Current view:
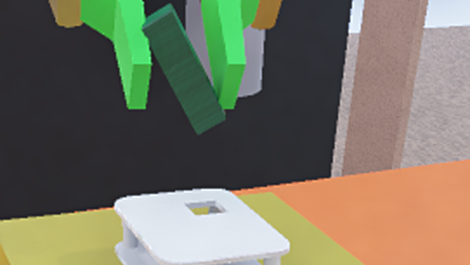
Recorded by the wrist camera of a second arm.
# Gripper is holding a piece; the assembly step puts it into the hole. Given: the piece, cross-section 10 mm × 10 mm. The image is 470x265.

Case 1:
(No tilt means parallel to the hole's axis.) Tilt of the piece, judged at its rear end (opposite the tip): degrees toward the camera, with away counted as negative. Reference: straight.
5°

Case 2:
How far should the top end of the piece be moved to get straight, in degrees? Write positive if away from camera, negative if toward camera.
+5°

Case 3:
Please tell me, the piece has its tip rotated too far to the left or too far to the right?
Too far to the right.

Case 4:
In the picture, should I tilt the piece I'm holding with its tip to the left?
Yes
